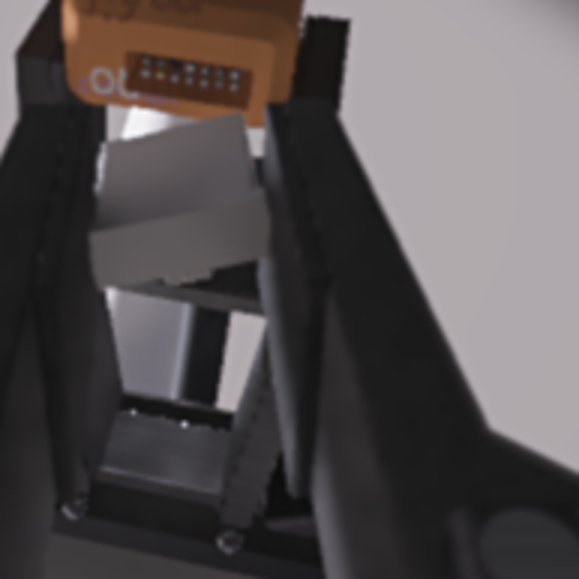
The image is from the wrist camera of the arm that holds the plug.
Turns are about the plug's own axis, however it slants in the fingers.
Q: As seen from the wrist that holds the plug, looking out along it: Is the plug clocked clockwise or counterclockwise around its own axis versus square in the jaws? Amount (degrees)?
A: Counterclockwise, 13°

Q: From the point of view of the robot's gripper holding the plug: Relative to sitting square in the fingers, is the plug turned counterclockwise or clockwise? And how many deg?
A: Counterclockwise, 13°

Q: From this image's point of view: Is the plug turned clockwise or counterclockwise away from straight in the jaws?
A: Counterclockwise
